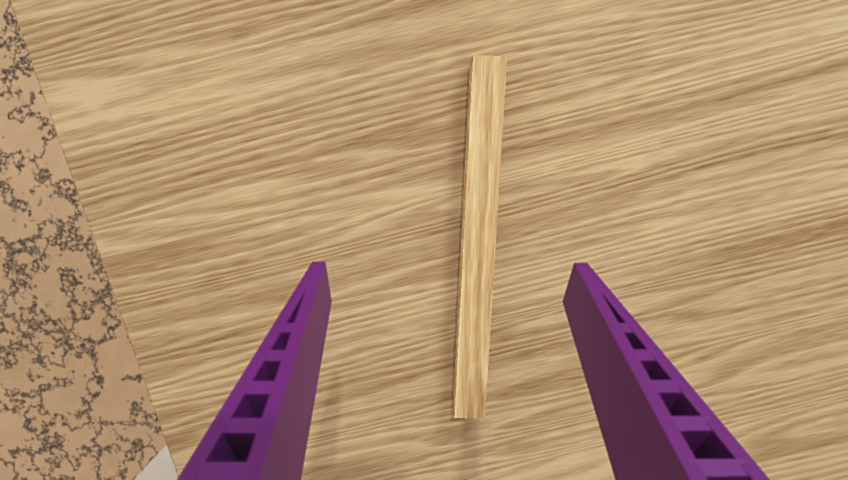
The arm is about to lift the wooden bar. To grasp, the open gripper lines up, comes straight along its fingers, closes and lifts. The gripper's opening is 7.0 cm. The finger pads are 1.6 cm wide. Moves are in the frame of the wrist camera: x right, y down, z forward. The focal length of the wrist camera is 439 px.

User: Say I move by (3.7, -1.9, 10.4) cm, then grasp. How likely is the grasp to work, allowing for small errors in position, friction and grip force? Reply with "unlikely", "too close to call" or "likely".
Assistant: too close to call

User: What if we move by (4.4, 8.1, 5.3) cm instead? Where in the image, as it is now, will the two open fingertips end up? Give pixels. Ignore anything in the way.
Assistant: (463, 467) and (632, 466)

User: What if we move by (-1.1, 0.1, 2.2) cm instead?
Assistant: (310, 280) and (514, 280)
